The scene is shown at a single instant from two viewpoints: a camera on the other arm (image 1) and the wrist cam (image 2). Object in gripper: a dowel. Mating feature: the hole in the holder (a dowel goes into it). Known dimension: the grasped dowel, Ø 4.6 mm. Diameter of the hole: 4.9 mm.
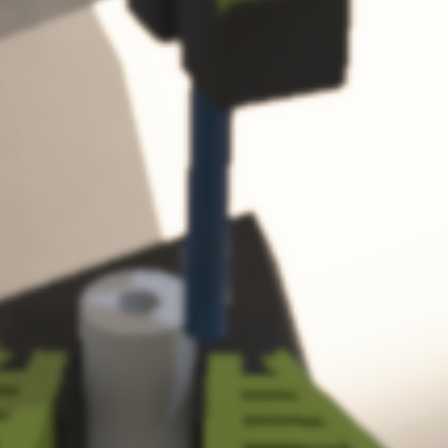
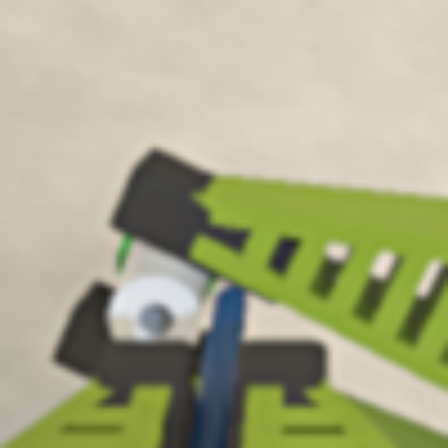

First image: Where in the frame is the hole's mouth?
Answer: (138, 302)
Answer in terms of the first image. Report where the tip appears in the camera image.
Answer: (203, 329)
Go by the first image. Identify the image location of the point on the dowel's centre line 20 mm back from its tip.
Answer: (209, 152)
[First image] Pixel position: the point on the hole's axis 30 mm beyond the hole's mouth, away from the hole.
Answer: (134, 40)
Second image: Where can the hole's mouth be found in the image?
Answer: (156, 319)
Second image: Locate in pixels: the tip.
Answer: (230, 302)
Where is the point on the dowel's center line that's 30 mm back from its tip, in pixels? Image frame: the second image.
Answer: (217, 403)
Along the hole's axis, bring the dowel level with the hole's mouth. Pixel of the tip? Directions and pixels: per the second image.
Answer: (231, 295)
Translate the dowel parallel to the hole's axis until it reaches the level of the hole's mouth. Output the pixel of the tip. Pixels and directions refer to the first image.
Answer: (203, 346)
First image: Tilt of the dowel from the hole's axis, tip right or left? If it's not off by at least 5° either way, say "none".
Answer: none
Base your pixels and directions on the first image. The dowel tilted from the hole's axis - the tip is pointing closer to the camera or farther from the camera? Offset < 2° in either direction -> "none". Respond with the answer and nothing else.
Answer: none
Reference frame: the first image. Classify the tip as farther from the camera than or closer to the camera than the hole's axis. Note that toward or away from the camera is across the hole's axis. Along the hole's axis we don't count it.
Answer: closer
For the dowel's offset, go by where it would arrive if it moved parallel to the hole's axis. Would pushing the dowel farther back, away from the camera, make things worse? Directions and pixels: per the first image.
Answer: No
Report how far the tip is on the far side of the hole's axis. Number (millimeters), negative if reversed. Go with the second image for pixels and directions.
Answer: -5
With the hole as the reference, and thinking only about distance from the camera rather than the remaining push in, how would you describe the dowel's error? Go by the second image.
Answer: Closer to the camera than the target
